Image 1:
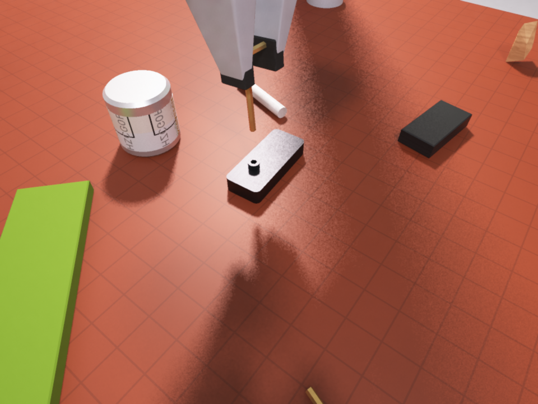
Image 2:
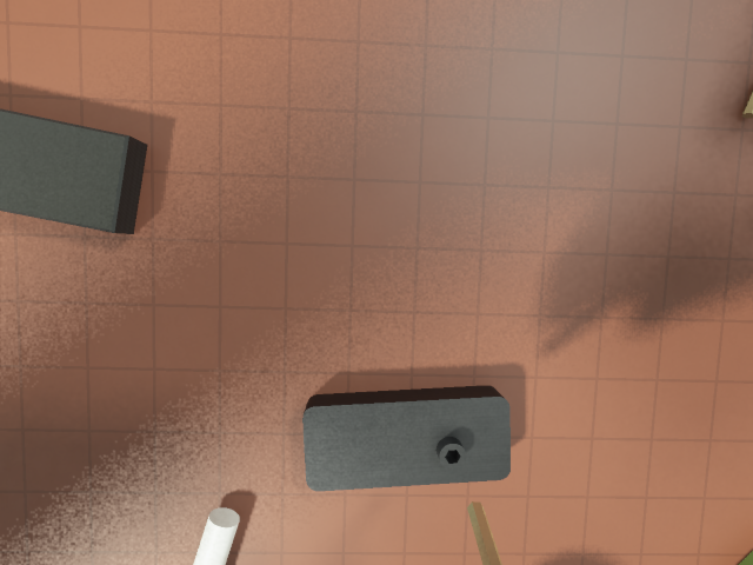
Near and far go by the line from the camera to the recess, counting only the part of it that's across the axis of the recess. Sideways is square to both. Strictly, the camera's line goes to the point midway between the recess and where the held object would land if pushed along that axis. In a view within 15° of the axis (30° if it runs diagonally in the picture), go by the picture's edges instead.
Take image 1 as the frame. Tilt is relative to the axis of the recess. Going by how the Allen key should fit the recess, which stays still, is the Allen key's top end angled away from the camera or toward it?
The top end is angled 6 degrees away from the camera.
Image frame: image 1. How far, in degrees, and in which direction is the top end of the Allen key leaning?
3° to the left
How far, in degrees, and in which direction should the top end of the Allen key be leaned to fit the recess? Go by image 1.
3° to the right
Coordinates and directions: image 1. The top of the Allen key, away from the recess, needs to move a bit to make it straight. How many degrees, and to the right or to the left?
3° to the right
